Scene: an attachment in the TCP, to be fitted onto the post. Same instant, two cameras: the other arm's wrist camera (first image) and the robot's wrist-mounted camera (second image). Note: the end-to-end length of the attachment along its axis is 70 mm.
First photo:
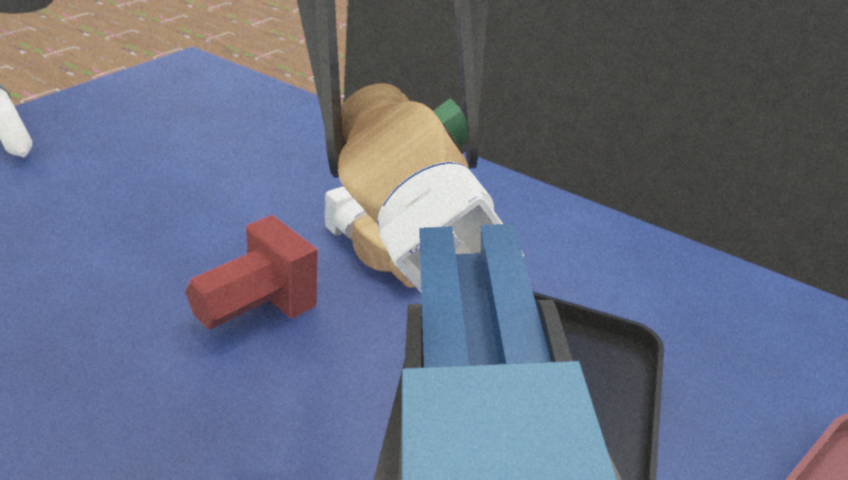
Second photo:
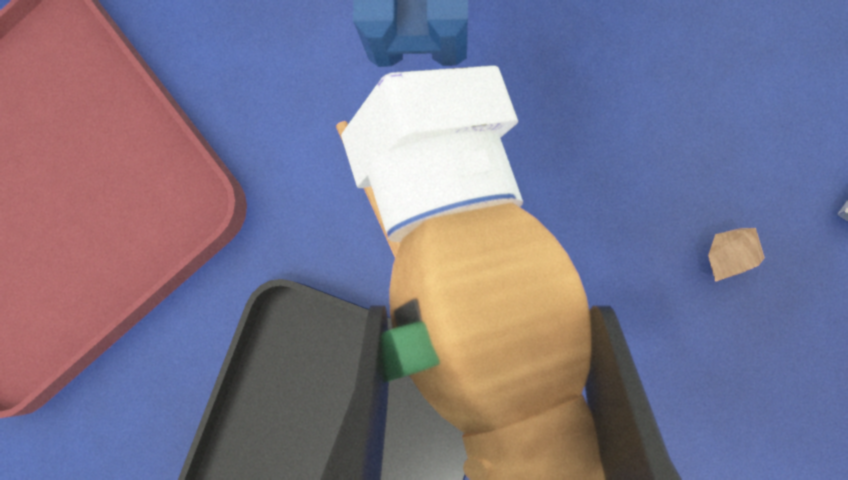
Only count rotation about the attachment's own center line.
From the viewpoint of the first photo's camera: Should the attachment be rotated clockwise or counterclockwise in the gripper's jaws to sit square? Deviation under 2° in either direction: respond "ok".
Clockwise

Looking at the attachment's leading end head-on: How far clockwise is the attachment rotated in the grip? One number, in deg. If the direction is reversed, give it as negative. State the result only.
-28

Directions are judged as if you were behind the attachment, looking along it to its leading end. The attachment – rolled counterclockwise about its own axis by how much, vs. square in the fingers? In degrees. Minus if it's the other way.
-28
